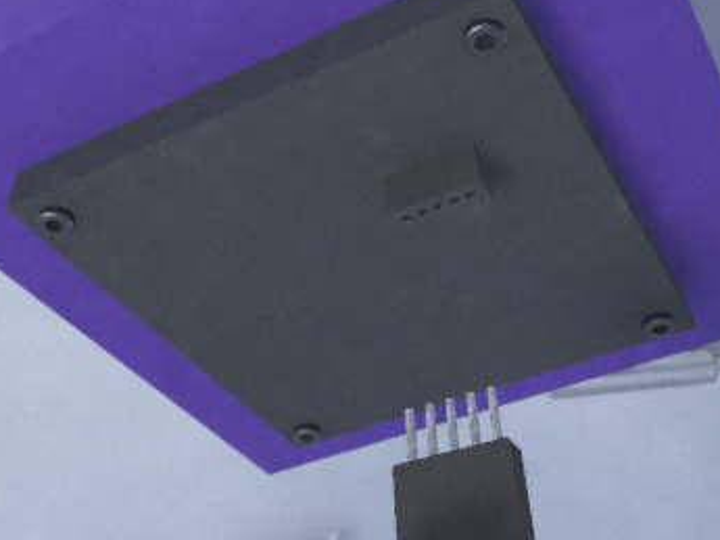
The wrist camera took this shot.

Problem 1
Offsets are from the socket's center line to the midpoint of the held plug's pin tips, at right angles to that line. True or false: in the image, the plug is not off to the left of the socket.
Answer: False

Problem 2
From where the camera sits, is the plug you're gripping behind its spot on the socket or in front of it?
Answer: In front

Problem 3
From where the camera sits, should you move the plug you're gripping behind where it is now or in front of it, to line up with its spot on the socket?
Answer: Behind
